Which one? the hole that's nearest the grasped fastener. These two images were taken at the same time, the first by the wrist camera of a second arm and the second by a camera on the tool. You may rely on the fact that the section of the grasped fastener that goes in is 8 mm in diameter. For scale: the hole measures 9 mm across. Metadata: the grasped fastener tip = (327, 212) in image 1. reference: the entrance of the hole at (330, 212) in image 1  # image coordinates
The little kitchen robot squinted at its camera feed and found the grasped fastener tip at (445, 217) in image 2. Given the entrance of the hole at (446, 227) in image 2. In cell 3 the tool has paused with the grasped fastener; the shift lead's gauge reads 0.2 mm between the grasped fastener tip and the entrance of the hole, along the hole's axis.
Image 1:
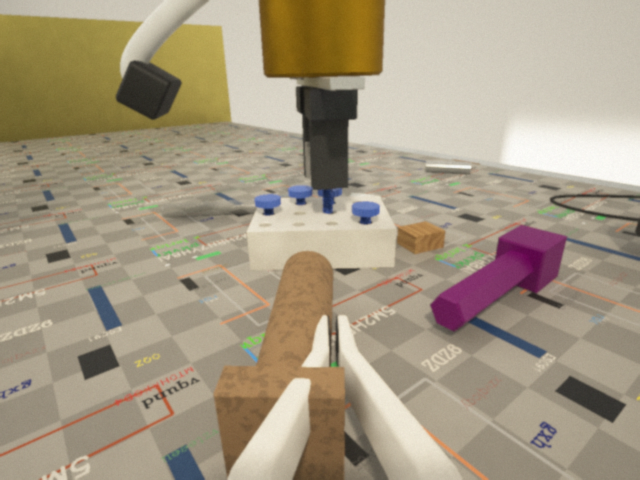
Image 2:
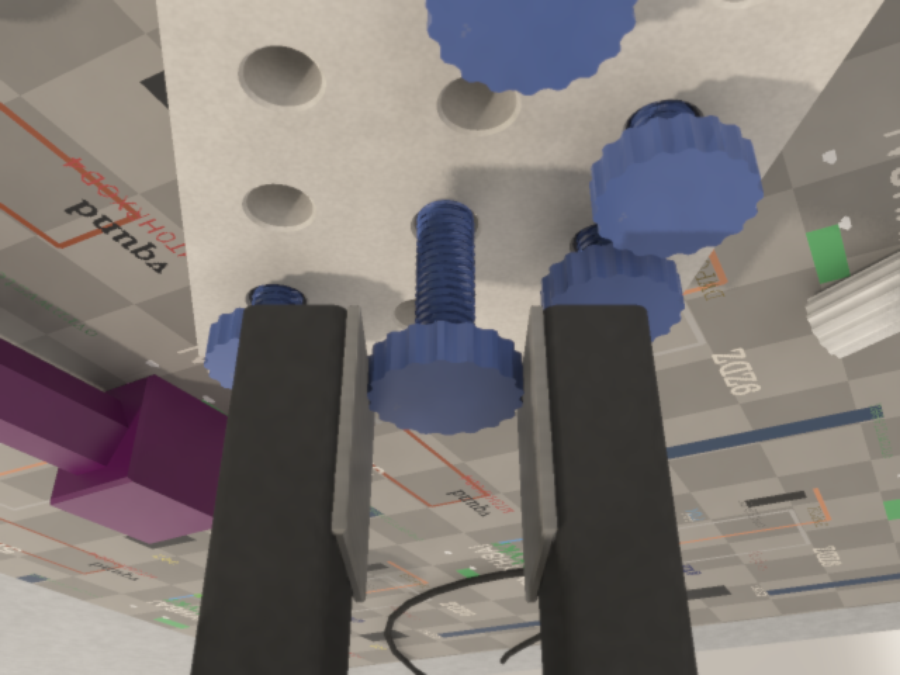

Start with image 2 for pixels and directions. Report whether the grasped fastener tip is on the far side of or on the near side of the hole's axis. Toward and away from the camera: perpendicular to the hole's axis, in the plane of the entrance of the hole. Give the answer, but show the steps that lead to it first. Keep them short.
Image 2: tip at (445, 217), hole at (446, 227)
Image 1: tip at (327, 212), hole at (330, 212)
Let g be the gap along the axis, d the offset away from image 2's camera, and s the offset to the right in image 2
s ≈ -0.1 mm
In image 2 it looks -1.4 mm out along the axis: 0.78 g + 0.63 d = -1.4
In image 1 it looks -2.3 mm across the axis (right is positive): 0.98 d - 0.2 s = -2.3
Solving: g = 0.1 mm, d = -2.4 mm
Final answer: Near side
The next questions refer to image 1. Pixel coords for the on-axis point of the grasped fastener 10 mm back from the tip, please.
(327, 199)
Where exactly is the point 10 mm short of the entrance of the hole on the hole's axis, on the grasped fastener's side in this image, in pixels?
(330, 199)
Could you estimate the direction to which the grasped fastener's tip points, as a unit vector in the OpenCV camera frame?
[0.02, 0.92, 0.39]
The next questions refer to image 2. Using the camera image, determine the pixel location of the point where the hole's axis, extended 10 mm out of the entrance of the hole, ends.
(446, 285)
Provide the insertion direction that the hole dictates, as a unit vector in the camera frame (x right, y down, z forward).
[0.00, -0.85, 0.53]
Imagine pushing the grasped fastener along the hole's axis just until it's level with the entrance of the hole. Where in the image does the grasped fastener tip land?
(445, 216)
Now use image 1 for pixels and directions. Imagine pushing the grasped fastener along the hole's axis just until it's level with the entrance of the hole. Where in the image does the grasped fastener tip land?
(327, 212)
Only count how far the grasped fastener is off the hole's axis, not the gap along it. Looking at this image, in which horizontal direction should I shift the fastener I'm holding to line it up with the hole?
To the right.
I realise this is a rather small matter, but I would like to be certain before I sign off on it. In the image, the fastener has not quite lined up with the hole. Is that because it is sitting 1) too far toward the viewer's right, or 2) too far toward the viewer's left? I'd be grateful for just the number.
2
